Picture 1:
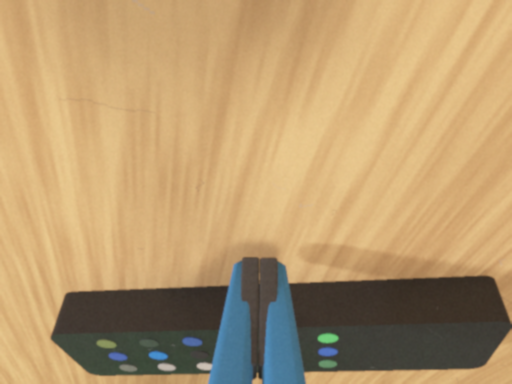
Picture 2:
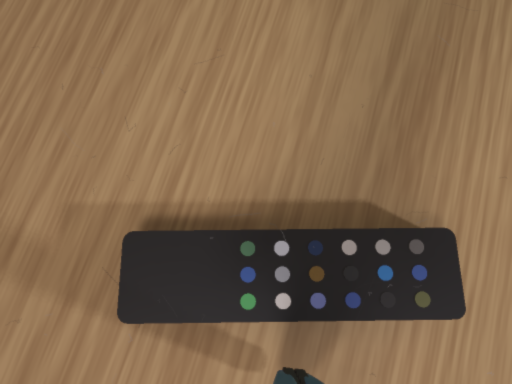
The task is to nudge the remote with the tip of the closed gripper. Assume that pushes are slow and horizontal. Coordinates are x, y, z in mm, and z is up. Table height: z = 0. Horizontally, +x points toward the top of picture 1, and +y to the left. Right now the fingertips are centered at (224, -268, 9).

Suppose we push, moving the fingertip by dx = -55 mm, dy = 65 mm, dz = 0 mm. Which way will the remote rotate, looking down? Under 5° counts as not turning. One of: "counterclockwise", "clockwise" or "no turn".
counterclockwise
